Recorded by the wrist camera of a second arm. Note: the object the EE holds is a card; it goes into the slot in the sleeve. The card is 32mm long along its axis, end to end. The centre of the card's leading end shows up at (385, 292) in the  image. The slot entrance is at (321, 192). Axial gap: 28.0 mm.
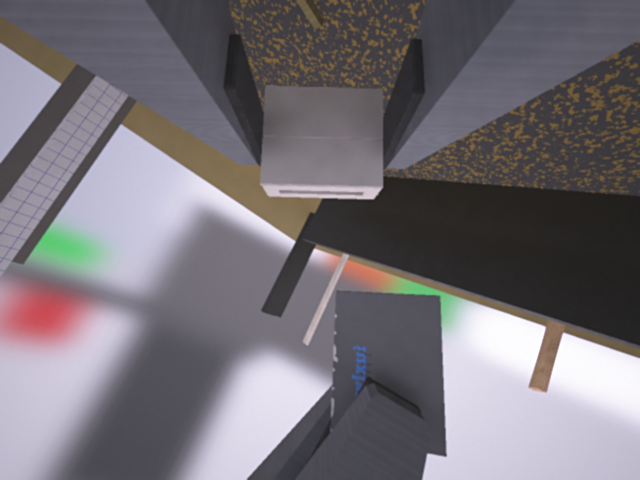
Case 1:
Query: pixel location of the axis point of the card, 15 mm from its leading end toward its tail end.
(385, 359)
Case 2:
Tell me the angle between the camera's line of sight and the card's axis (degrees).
89°
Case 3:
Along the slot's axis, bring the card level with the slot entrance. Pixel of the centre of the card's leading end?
(385, 180)
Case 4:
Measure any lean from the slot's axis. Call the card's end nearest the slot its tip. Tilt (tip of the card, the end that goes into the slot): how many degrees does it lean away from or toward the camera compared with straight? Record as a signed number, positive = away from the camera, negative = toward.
6°
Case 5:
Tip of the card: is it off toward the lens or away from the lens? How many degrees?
Away from the lens, 6°
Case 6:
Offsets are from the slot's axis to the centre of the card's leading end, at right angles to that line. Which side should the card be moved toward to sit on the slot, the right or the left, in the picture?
left
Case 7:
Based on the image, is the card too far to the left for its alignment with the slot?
No
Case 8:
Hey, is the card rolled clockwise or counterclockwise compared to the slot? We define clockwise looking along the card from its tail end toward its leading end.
counterclockwise
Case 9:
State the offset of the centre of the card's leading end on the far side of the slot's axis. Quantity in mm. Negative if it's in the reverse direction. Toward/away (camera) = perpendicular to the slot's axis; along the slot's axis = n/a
-10
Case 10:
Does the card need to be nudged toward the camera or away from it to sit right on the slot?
Away from it
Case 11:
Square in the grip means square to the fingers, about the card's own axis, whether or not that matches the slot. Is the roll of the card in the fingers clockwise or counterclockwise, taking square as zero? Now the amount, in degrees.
counterclockwise, 15°
